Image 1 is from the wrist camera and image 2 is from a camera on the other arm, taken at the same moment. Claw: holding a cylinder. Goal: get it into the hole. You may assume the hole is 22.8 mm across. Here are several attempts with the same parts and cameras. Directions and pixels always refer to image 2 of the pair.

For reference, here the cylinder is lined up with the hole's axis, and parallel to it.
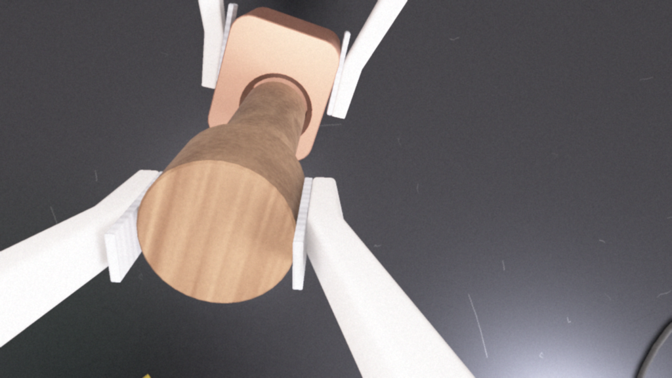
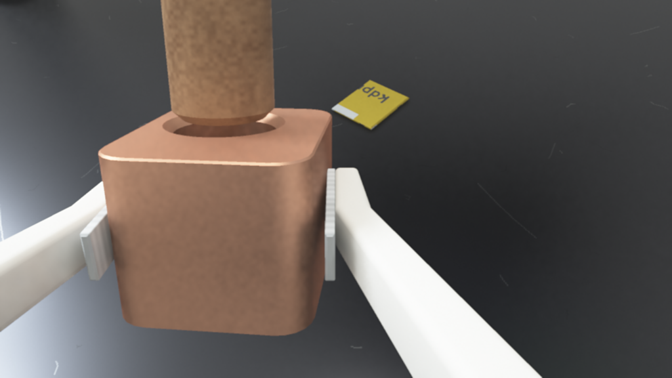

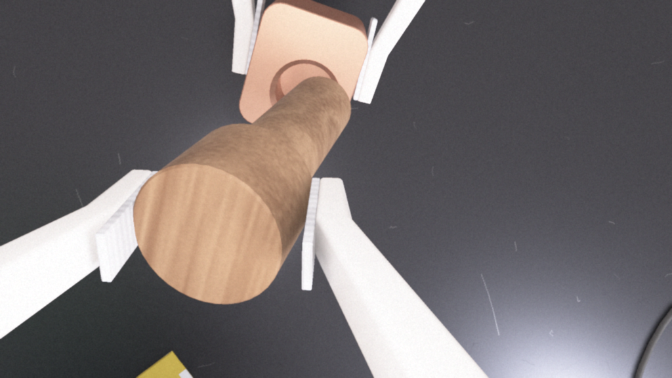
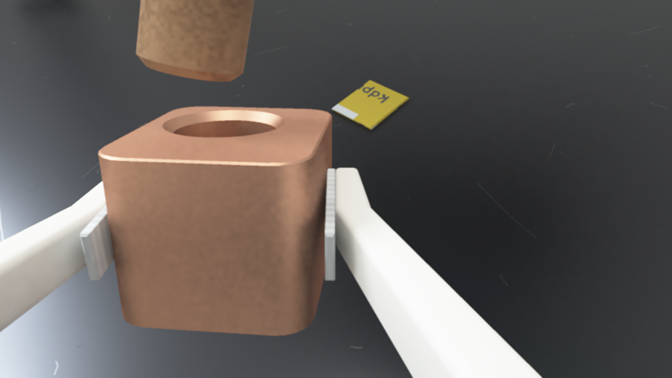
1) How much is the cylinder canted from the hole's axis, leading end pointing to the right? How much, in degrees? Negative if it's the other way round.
-12
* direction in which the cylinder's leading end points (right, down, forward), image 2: [-0.20, 0.93, 0.29]
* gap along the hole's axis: 11.2 mm
